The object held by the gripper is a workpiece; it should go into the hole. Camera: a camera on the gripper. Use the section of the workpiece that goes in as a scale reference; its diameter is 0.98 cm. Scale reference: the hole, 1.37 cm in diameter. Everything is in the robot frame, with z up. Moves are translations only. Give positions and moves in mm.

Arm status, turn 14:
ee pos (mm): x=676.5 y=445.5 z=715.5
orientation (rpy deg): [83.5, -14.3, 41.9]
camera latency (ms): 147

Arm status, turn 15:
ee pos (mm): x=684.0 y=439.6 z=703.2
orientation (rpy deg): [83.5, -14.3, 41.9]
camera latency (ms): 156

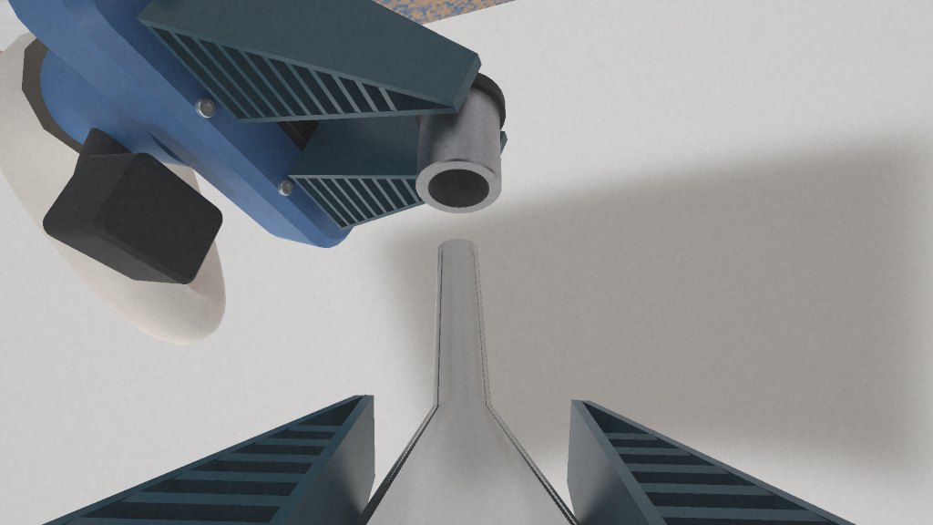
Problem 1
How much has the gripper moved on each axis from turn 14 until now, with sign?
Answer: x=7.5 y=-5.9 z=-12.3
